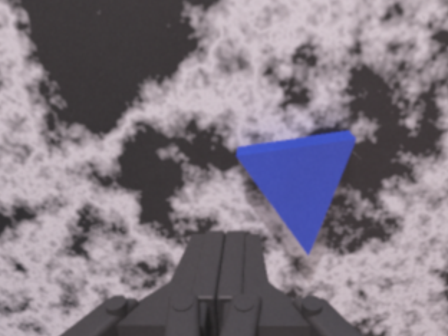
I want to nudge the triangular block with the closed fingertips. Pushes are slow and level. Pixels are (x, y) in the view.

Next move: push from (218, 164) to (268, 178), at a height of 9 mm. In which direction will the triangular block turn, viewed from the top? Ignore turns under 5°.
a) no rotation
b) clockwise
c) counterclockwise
b
